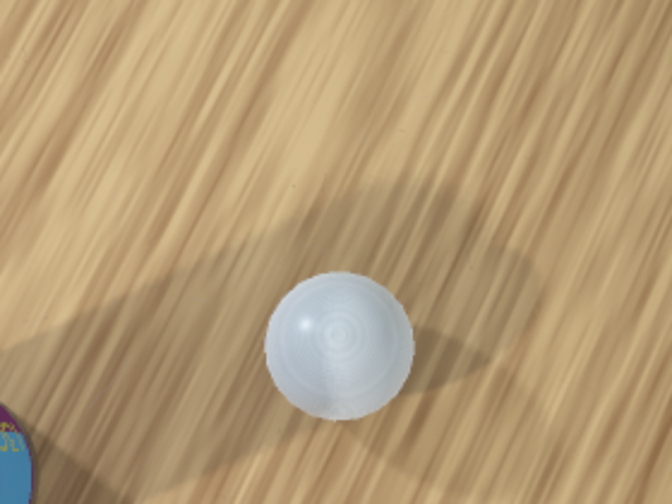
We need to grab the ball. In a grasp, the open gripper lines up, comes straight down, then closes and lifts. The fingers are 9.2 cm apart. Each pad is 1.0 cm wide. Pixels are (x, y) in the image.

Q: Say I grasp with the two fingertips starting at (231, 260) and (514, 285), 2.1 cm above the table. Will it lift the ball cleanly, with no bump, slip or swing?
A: No
